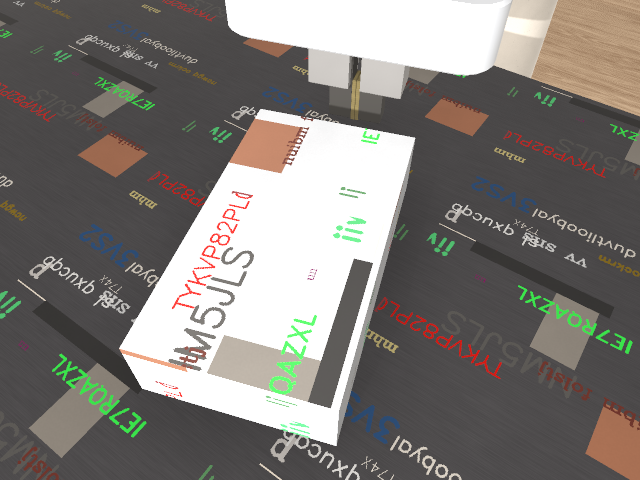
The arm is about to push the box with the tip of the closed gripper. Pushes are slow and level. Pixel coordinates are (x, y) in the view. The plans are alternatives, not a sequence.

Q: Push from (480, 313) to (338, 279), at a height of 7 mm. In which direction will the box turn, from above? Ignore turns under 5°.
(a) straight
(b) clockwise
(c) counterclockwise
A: a

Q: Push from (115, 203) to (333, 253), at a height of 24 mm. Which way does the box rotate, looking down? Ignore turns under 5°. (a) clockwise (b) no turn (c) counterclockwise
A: b

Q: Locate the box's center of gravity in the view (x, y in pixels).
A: (292, 250)

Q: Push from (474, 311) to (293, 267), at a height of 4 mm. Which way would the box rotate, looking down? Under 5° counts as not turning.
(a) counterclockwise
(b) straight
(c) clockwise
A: b

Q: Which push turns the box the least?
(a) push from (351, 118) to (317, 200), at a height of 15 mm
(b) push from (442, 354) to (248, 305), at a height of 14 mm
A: (a)

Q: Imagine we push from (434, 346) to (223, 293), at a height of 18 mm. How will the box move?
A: It slides, and turns clockwise by about 45° (seen from above).

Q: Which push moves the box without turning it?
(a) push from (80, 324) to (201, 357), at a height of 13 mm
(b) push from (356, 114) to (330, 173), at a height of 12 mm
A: (b)
